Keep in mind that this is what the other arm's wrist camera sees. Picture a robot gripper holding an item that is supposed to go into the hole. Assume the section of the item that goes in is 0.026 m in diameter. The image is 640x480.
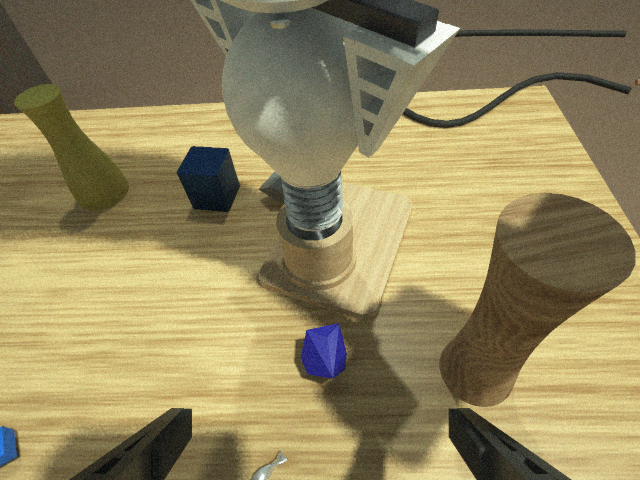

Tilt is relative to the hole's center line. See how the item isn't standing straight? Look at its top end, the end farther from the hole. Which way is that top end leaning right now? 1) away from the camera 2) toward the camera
1
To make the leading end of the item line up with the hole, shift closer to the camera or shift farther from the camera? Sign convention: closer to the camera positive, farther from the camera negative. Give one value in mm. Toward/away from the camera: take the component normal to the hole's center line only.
-0.6
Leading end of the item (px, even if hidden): (314, 212)
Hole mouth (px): (314, 218)
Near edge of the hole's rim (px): (316, 240)
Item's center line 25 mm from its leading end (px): (310, 168)
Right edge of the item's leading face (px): (340, 210)
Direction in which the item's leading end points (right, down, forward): [0.07, 0.68, 0.73]
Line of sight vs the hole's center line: 42°
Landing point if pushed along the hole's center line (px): (315, 219)
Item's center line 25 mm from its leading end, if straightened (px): (310, 171)
